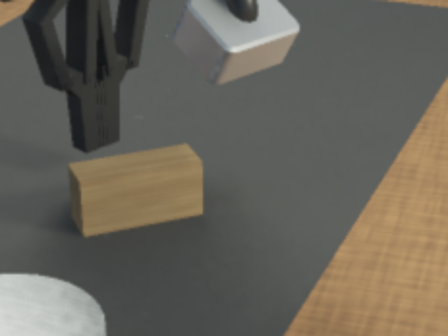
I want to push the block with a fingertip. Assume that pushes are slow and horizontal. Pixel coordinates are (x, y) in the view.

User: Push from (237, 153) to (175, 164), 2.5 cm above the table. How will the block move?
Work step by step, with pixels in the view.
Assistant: In the view, it goes mostly left.
The center of mass is at (136, 189). Projected to the push's height, it's at (135, 172).
The push's line passes through the center of mass.
Pushing left, through the center of mass, slides it with almost no turn.
Answer: It slides along with almost no turn.
